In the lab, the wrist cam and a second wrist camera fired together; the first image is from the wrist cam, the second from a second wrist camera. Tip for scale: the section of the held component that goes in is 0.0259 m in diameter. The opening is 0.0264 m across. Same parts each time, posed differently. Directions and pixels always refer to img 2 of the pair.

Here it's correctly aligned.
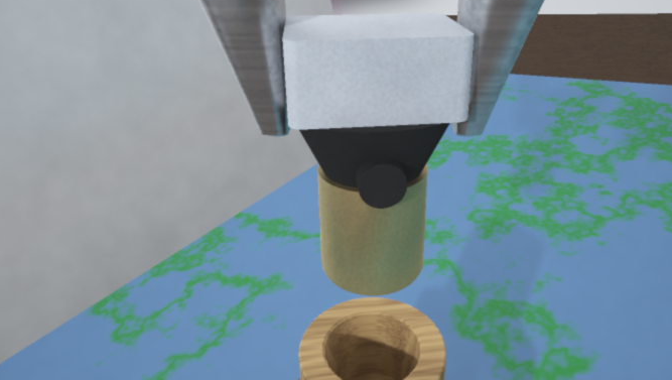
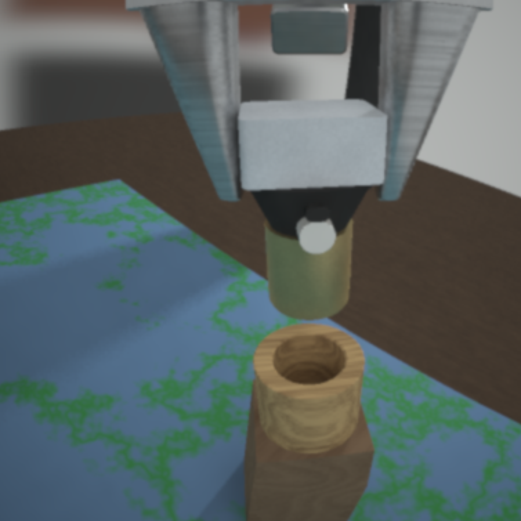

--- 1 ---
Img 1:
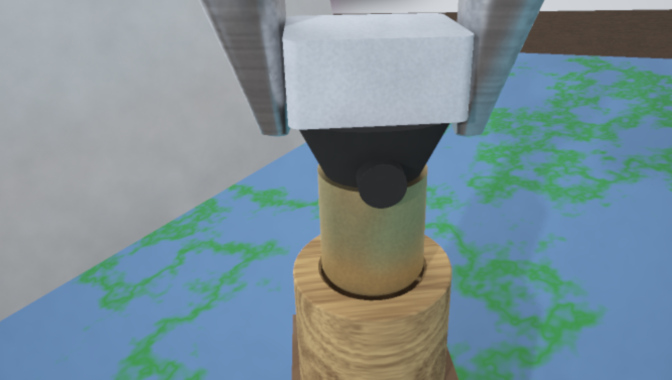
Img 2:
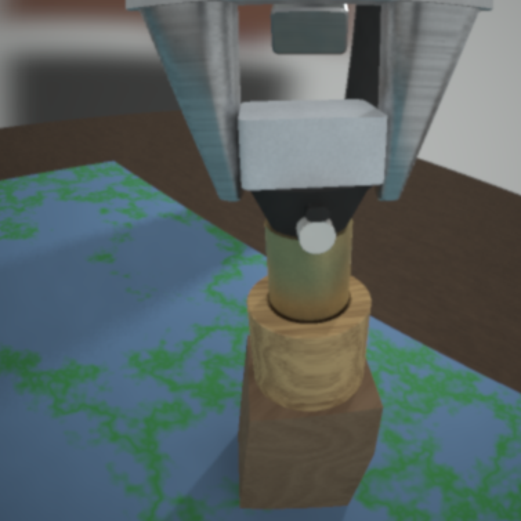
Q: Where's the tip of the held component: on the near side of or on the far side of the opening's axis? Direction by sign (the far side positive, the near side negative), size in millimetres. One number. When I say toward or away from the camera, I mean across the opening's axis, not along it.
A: 0.1

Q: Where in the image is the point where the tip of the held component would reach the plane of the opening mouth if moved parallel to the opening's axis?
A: (308, 297)

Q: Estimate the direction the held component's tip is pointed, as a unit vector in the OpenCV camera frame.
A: [0.00, 0.93, 0.37]

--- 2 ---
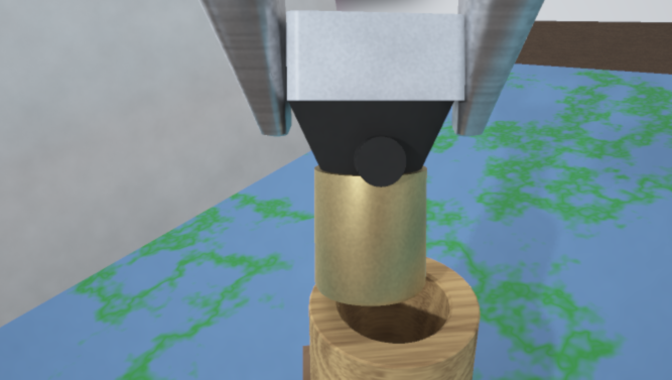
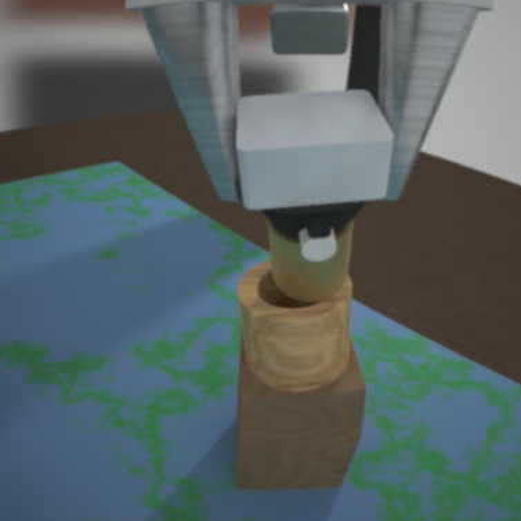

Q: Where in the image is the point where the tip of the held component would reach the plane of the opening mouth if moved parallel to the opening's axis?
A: (310, 283)

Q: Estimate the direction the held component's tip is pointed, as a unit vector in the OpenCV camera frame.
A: [0.00, 0.77, 0.64]

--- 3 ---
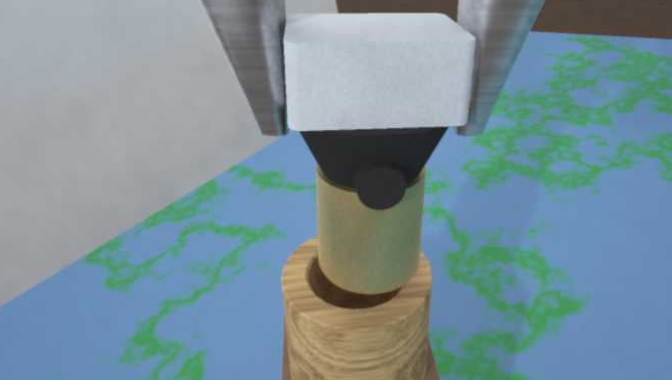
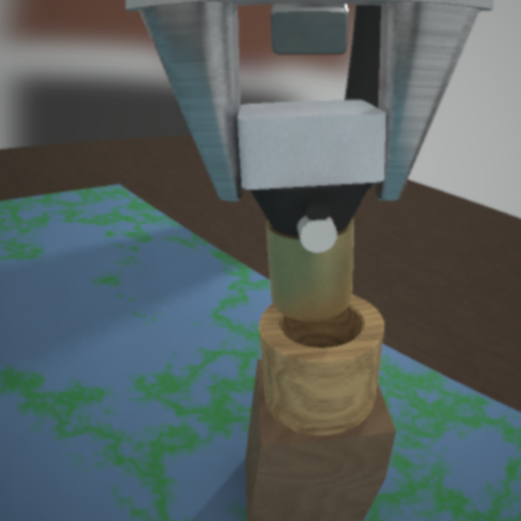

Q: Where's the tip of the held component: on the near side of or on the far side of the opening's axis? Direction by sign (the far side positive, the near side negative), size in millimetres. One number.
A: 3.6

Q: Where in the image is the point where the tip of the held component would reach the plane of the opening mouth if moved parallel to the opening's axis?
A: (311, 314)

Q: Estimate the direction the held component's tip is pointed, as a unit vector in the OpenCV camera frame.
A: [0.02, 0.94, 0.35]

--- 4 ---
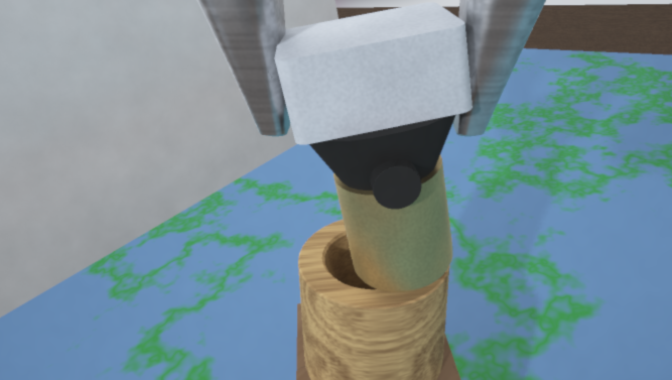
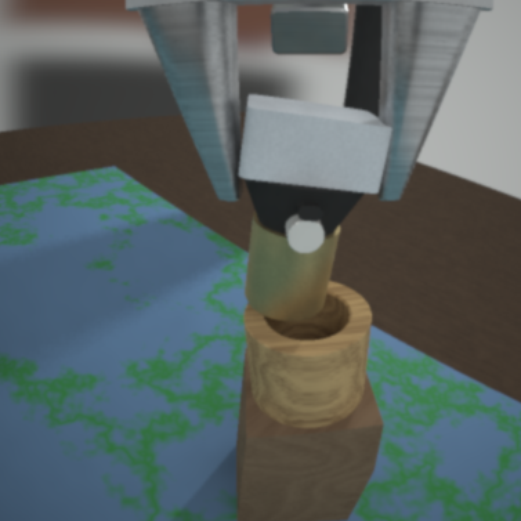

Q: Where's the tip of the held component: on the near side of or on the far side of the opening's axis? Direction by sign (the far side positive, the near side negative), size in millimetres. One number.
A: 4.8

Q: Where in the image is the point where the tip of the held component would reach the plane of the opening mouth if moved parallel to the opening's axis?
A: (284, 303)

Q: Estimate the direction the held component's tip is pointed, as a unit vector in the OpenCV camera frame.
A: [-0.16, 0.93, 0.33]
